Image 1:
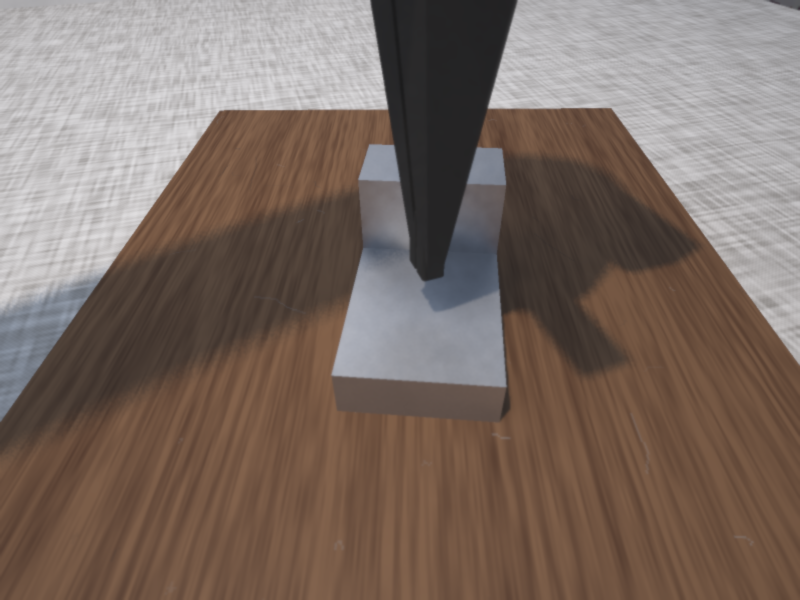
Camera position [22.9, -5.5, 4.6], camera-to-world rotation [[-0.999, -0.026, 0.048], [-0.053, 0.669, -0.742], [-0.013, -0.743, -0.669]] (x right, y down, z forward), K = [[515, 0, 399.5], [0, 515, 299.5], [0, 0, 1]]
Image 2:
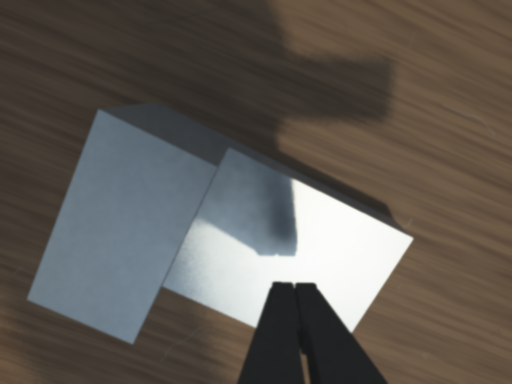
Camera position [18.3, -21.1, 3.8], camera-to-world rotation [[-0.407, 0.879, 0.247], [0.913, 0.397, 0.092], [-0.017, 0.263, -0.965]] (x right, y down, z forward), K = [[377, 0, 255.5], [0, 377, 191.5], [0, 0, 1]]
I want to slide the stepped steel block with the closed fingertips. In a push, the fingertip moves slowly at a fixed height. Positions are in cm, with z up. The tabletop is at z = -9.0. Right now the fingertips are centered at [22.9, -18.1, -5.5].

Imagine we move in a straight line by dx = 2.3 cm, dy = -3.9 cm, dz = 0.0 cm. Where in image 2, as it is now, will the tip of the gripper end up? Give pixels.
[133, 306]

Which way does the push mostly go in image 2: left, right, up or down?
left

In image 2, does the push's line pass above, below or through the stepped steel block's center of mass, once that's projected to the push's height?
Below it

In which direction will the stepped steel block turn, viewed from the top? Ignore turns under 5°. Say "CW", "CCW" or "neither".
CW

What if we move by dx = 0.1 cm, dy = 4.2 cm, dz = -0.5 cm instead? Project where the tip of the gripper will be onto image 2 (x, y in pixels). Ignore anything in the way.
[417, 339]

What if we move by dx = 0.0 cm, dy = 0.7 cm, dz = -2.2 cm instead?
[306, 265]
